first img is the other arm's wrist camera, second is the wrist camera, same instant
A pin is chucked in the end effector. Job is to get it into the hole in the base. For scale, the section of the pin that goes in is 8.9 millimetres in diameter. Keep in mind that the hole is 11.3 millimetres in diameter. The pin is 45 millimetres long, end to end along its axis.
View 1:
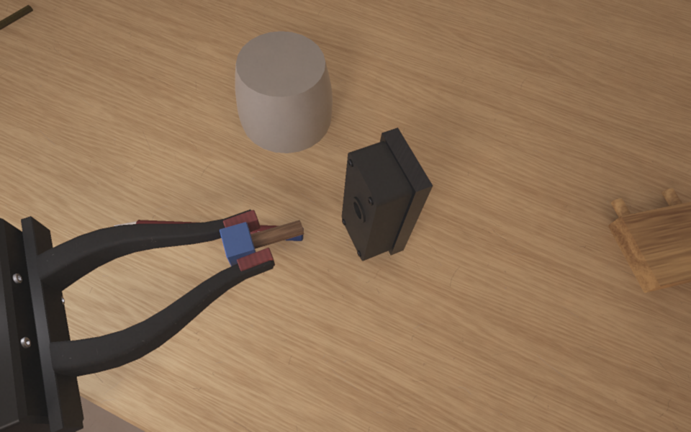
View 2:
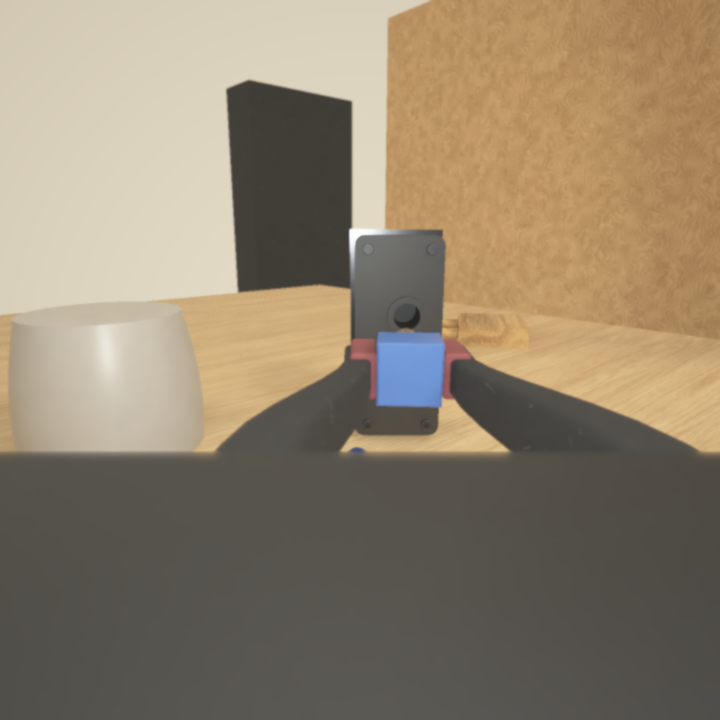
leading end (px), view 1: (301, 227)
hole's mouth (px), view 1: (357, 210)
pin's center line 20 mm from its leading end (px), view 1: (268, 236)
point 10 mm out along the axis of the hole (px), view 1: (342, 216)
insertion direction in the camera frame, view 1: [0.91, -0.34, 0.22]
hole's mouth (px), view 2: (407, 316)
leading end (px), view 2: (405, 340)
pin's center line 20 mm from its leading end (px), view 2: (407, 354)
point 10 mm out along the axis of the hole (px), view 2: (409, 321)
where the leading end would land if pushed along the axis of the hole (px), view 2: (398, 323)
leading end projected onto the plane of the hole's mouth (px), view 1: (354, 207)
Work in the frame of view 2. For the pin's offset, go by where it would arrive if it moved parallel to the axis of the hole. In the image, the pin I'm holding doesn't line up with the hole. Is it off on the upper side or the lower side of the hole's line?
lower
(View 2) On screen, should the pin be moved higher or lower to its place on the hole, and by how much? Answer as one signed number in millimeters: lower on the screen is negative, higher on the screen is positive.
+2.7 mm
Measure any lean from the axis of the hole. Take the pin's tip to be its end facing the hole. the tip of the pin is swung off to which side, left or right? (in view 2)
right
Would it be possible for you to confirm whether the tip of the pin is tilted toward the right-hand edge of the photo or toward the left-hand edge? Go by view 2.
It is tilted toward the right-hand edge.
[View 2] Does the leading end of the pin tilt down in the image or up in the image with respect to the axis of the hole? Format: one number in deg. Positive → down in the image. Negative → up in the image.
0.3
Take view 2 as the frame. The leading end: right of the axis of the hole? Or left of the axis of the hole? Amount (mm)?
3.7 mm left
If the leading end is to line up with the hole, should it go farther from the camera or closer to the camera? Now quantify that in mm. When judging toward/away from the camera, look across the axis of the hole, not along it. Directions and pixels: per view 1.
3.9 mm closer
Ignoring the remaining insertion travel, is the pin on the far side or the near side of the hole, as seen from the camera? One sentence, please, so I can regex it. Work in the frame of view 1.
It is on the far side.
